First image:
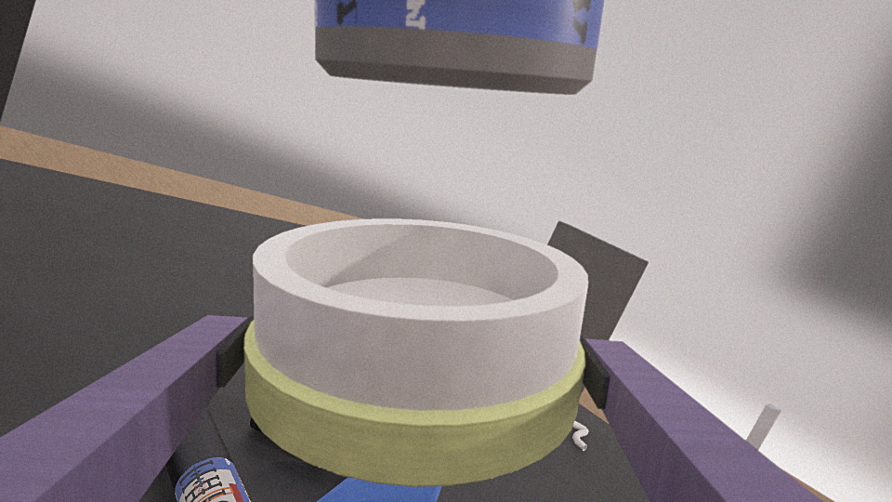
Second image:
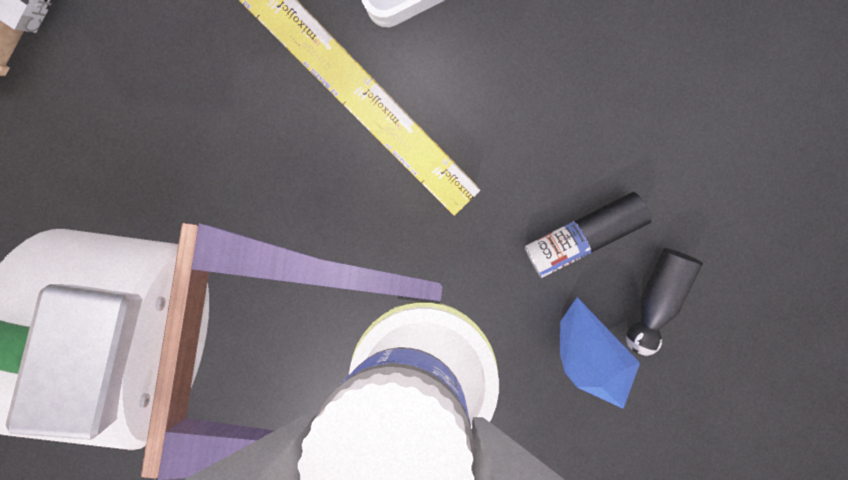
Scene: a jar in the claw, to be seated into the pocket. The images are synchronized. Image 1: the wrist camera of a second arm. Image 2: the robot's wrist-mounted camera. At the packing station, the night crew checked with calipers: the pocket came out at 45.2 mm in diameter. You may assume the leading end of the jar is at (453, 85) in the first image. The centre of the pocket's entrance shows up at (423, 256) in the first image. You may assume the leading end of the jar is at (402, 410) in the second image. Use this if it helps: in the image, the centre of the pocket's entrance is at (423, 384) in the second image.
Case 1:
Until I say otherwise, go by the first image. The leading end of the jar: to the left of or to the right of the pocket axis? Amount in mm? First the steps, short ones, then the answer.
Leading end at (453, 85), pocket at (423, 256)
Gap along the axis ≈ 27.9 mm
Pushed straight in, it lands at (438, 267)
Its miss has a component of 16.1 px to the right
Scale that way ≈ 6.09 px/mm
Offset = 16.1 / 6.09 = 2.6 mm
Answer: 2.6 mm right
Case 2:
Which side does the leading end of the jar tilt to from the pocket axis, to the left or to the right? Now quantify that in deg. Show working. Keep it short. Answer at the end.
Leading end at (453, 85)
10 mm back along its center line: (458, 10)
If it were straight, that would be at (458, 11)
The difference has a component of 0.4 px to the left
At about 7.12 px/mm, that's 0.4 / 7.12 = 0.1 mm
Its rear end leans asin(0.1 / 10) = 1° that way, so its leading end points to the right
Answer: 1 degree right
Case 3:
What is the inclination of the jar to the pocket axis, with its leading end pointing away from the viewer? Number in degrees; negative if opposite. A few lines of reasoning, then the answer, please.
Leading end at (453, 85)
10 mm back along its center line: (458, 10)
If it were straight, that would be at (458, 11)
The difference has a component of 0.2 px toward the viewer
At about 0.98 px/mm, that's 0.2 / 0.98 = 0.2 mm
Its rear end leans asin(0.2 / 10) = 1° that way, so its leading end points away from the viewer
Answer: +1
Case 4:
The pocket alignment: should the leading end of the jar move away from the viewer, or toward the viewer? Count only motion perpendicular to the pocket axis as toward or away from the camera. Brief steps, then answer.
The first image: leading end at (453, 85), pocket at (423, 256)
The second image: leading end at (402, 410), pocket at (423, 384)
Let g be the gap along the axis, d the offset away from the first image's camera, and s the offset to the right in the first image
s ≈ 2.6 mm
In the first image it looks 25.2 mm out along the axis: 0.96 g + 0.28 d = 25.2
In the second image it looks -5.9 mm across the axis (right is positive): 1.0 d - 0.1 s = -5.9
Solving: g = 27.9 mm, d = -5.6 mm
Answer: Away
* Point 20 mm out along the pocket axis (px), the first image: (431, 135)
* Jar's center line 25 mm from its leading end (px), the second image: (396, 434)
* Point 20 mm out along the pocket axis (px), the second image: (422, 398)
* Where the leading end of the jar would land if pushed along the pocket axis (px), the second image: (406, 389)
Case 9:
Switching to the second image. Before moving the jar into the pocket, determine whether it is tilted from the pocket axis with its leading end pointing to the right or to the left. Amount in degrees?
1 degree right
